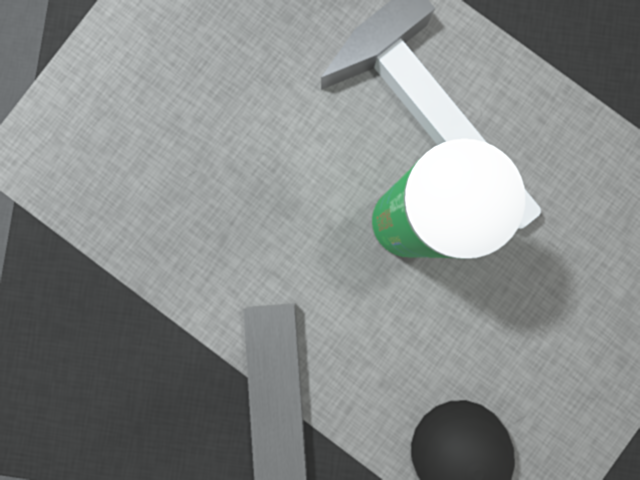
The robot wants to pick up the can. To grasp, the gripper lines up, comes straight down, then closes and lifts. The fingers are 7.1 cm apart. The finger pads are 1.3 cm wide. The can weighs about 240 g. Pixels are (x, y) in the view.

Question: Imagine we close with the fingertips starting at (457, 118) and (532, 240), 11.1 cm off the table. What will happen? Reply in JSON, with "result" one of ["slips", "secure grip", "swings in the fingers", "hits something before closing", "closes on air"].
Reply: {"result": "slips"}
